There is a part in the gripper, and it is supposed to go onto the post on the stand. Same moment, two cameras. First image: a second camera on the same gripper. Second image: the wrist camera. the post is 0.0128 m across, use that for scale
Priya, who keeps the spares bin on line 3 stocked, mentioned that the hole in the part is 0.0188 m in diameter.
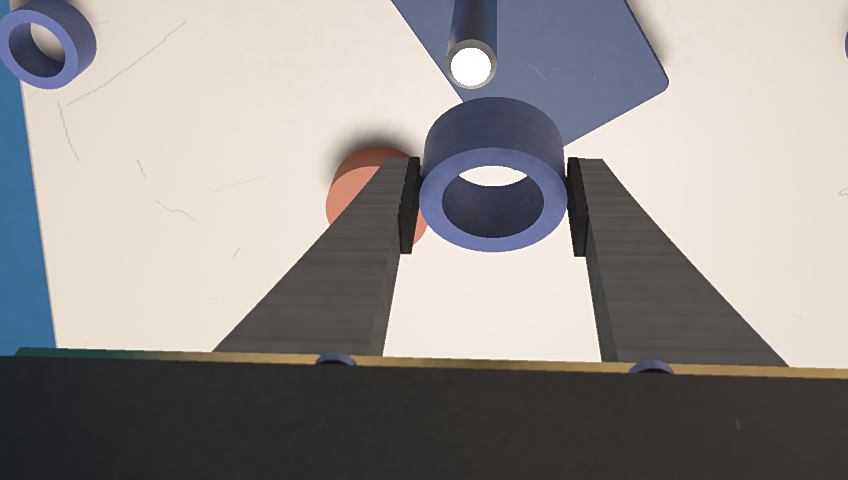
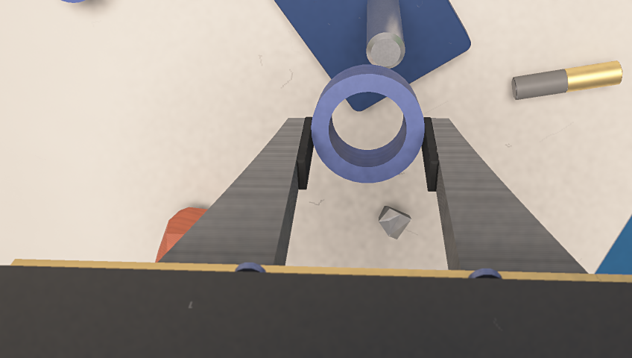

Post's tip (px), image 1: x=470, y=67
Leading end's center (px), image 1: x=493, y=151
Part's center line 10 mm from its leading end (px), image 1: x=492, y=187
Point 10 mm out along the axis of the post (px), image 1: x=469, y=82
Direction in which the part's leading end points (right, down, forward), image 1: [0.07, -0.74, 0.67]
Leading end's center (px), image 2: x=367, y=116
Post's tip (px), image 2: x=385, y=52
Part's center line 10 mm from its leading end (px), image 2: x=367, y=125
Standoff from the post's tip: 44.9 mm
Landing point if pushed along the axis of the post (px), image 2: x=368, y=52
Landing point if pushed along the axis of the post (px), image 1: x=494, y=67

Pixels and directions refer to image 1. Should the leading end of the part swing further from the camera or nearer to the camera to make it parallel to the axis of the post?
Further

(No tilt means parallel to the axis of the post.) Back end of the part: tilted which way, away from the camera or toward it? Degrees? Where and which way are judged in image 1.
Away from the camera, 14°
